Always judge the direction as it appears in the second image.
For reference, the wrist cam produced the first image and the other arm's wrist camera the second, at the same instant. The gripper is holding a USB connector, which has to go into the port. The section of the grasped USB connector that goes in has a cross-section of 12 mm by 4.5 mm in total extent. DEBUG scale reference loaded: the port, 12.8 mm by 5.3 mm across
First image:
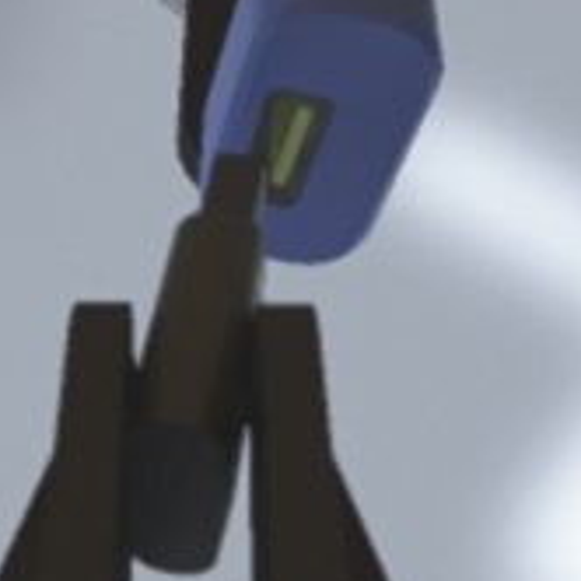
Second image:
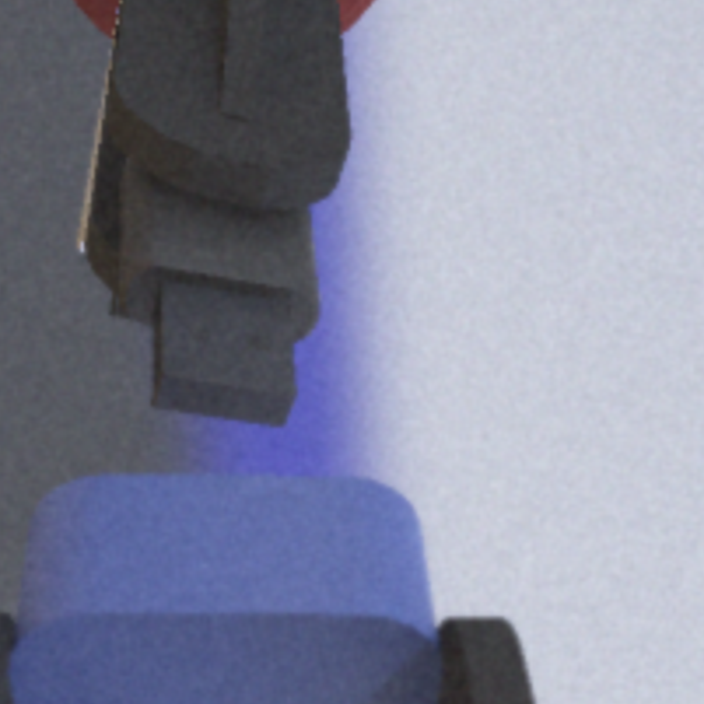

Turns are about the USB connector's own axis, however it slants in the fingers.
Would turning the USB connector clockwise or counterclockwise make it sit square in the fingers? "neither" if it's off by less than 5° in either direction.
neither
